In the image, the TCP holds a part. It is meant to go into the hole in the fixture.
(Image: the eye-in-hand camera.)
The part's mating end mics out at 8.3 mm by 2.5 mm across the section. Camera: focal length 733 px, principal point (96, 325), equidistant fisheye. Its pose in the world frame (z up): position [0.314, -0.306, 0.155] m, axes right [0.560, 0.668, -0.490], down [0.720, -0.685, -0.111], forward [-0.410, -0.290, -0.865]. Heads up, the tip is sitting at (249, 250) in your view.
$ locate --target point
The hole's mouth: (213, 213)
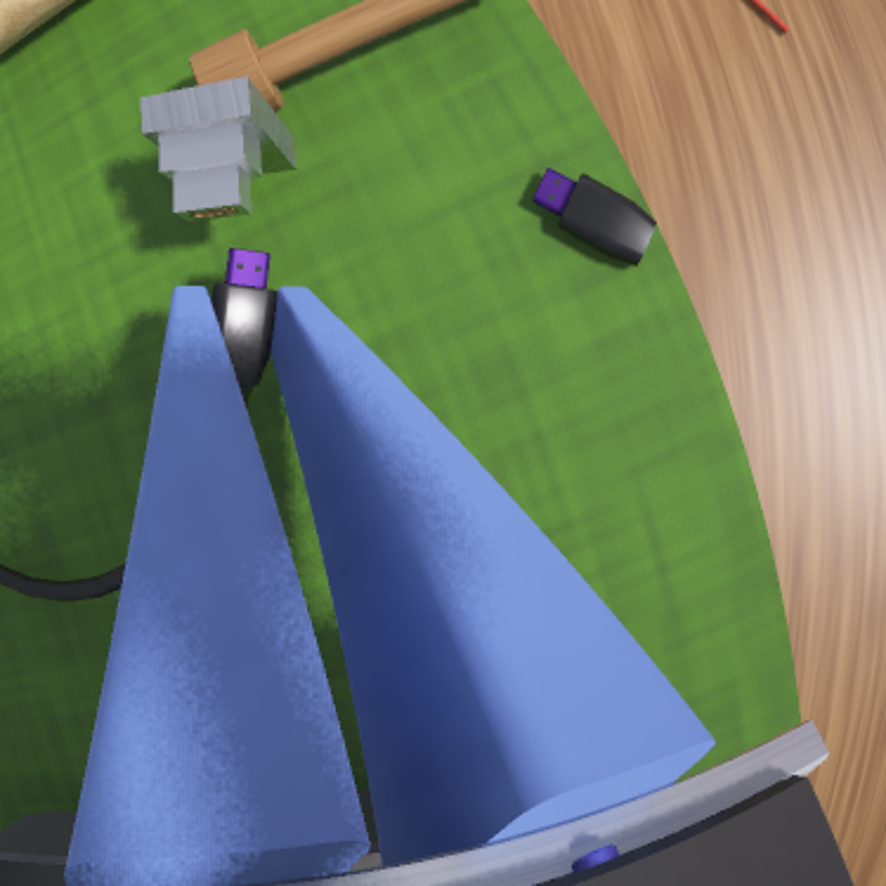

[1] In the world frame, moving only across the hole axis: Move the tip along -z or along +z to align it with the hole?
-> +z

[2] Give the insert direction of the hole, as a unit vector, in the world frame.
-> [-0.77, 0.64, 0.00]

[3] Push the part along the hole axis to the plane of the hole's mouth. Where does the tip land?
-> (248, 213)

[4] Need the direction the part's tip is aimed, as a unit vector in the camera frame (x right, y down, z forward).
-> [0.12, -0.99, -0.05]

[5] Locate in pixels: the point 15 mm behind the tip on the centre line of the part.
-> (240, 327)

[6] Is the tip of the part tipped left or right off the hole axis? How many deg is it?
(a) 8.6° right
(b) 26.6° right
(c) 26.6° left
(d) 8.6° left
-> a

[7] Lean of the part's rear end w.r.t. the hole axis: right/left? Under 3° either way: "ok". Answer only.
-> Left

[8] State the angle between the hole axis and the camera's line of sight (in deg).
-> 74.0

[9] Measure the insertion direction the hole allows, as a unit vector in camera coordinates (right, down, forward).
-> [0.00, -0.99, 0.13]

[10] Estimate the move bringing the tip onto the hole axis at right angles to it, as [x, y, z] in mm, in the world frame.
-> [-3.9, -4.6, 3.3]

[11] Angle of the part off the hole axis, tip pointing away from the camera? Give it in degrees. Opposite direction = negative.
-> -8.9

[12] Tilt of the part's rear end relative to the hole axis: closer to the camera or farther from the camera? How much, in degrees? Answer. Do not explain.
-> 8.9° farther

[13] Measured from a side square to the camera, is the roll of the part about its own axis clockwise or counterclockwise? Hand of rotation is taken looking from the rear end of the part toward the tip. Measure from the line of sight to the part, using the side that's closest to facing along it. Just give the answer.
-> Clockwise

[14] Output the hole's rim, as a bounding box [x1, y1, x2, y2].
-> [191, 209, 235, 217]

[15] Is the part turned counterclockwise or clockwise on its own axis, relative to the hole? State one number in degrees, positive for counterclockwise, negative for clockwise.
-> -29.3

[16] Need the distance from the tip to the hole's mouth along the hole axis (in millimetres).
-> 7.4
